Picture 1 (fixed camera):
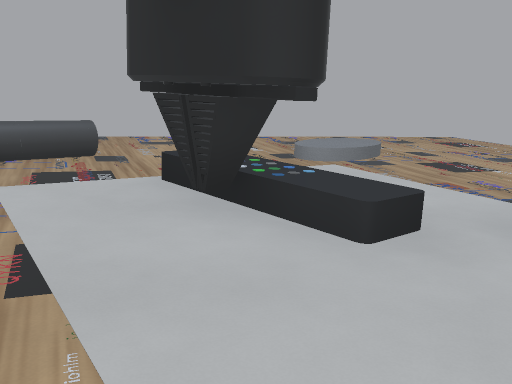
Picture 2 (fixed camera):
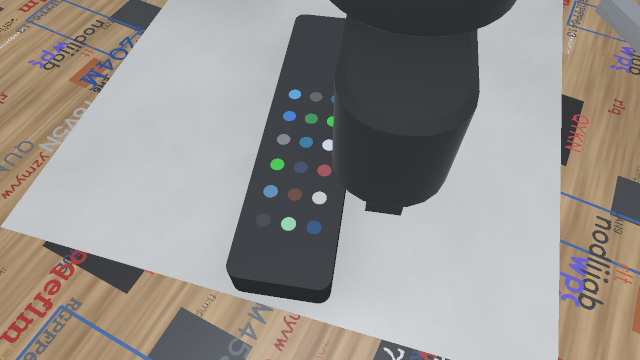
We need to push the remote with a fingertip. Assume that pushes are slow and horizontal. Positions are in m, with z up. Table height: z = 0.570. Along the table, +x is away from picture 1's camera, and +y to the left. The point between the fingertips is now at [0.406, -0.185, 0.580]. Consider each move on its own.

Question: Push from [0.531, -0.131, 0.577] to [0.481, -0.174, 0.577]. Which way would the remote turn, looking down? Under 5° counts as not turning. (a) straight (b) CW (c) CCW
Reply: a

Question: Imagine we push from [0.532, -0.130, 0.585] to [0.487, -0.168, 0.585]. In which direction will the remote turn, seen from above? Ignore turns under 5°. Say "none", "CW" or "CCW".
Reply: none
